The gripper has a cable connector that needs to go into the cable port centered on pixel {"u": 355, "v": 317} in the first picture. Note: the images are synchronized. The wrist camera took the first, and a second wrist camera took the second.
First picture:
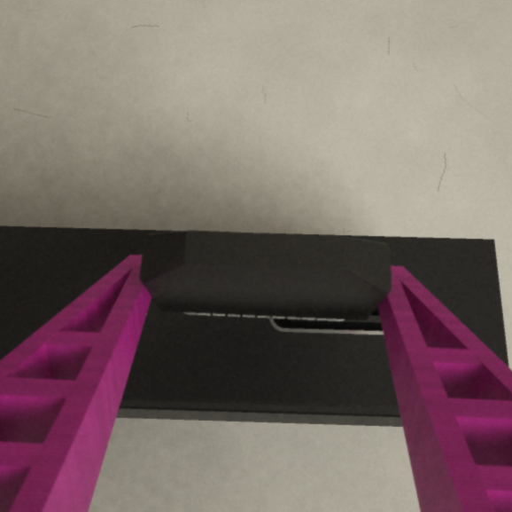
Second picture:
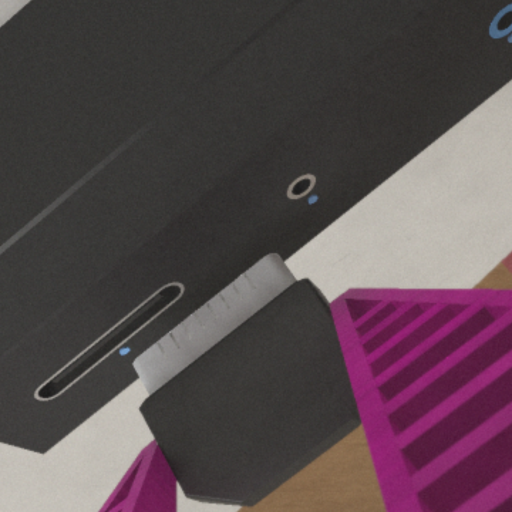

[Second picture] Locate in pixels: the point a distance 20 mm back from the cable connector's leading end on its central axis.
(260, 398)
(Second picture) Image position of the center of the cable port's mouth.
(109, 342)
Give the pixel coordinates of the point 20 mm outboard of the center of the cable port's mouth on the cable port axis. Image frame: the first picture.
(373, 292)
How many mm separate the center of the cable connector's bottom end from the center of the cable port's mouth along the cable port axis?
7.5 mm
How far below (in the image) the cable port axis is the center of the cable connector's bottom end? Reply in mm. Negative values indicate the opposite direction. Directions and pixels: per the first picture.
-0.6
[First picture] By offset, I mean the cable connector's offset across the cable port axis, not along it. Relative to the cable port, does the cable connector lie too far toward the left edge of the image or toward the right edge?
It lies too far toward the left edge.
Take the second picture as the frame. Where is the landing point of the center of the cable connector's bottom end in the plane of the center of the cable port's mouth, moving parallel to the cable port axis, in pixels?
(186, 279)
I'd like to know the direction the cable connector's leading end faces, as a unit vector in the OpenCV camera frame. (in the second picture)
[-0.48, -0.69, 0.55]
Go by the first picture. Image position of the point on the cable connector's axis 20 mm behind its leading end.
(265, 276)
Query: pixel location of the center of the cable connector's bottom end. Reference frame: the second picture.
(205, 310)
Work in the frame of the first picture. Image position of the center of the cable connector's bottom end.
(264, 306)
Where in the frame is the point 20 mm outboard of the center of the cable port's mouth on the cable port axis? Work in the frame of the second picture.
(156, 429)
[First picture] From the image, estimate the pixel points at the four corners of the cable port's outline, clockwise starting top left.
(274, 302), (435, 307), (437, 332), (273, 328)
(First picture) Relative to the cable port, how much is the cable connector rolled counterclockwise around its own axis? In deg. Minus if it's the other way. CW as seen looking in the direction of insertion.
-1
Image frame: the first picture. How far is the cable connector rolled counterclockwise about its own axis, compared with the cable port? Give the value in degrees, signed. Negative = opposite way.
-1
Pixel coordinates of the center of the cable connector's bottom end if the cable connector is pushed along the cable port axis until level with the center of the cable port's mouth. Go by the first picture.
(263, 314)
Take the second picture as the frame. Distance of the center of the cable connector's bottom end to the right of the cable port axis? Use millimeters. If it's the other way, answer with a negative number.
18.0
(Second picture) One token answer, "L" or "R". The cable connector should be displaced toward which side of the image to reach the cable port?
L
